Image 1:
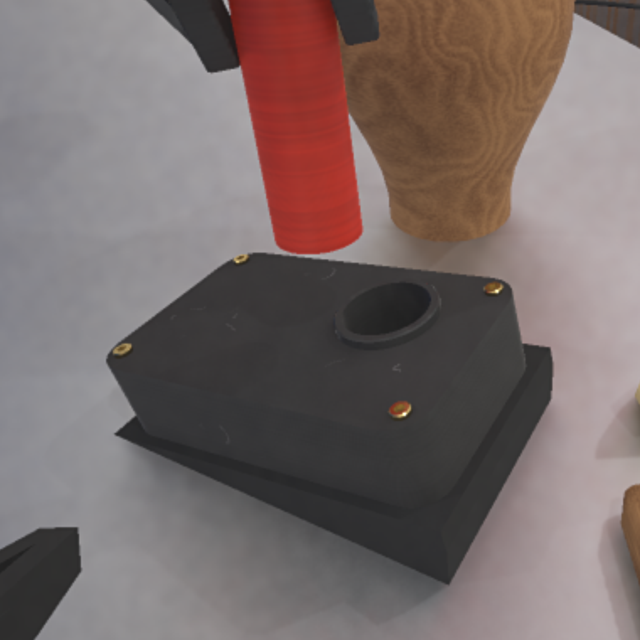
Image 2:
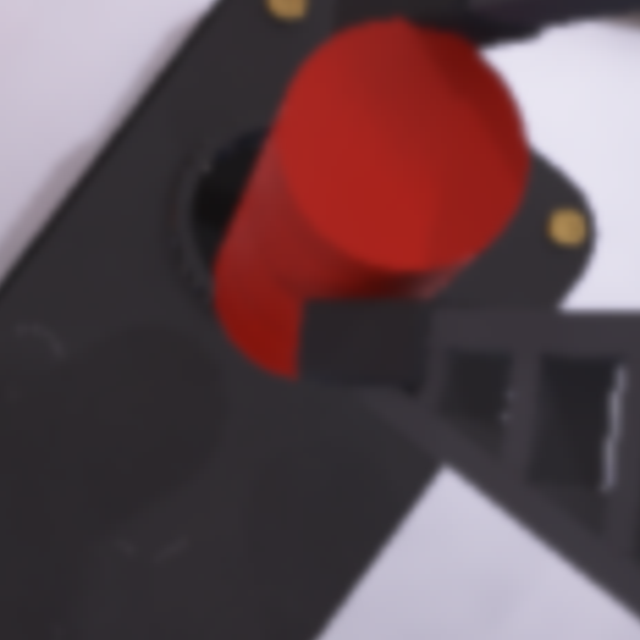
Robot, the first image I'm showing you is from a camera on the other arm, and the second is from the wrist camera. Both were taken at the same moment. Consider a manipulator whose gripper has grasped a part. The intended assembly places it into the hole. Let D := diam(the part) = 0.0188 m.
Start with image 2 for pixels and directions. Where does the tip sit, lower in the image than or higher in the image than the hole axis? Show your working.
Tip at (304, 289), hole at (282, 219)
Gap along the axis ≈ 22.2 mm
Pushed straight in, it lands at (279, 299)
Its miss has a component of 80.1 px down in the image
Scale that way ≈ 8.62 px/mm
Offset = 80.1 / 8.62 = 9.3 mm
Final answer: Lower

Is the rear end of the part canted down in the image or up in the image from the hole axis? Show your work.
Tip at (304, 289)
50 mm back along its center line: (398, 155)
If it were straight, that would be at (393, 253)
The difference has a component of 99.0 px up in the image
At about 13.42 px/mm, that's 99.0 / 13.42 = 7.4 mm
Its rear end leans asin(7.4 / 50) = 9° that way, so its tip points down in the image
Final answer: Up
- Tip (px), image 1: (319, 233)
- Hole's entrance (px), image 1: (386, 307)
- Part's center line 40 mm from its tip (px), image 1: (289, 45)
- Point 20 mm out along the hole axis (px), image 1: (364, 233)
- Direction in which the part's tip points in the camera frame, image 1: [0.03, 0.86, 0.50]
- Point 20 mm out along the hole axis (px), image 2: (305, 201)
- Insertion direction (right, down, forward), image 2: [-0.21, -0.06, 0.98]
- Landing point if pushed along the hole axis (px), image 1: (347, 316)
